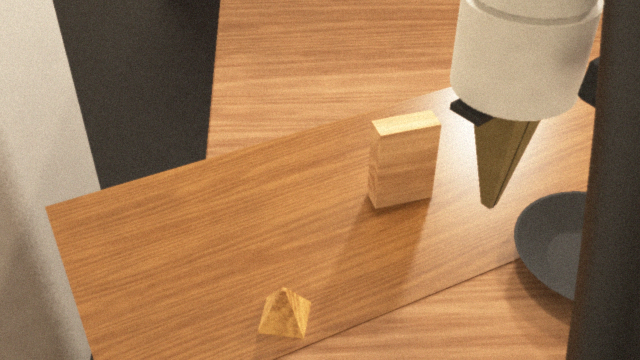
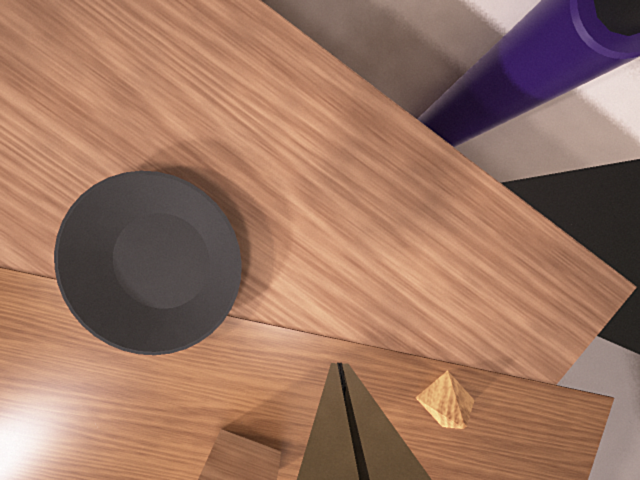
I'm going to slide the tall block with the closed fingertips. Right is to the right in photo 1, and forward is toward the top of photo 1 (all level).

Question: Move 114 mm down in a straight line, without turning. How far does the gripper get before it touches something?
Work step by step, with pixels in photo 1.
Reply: Path of the gripper's tip: (488, 205) to (467, 308)
Height above the table: 138 mm to 24 mm
Nothing is in the way.
Answer: All the way
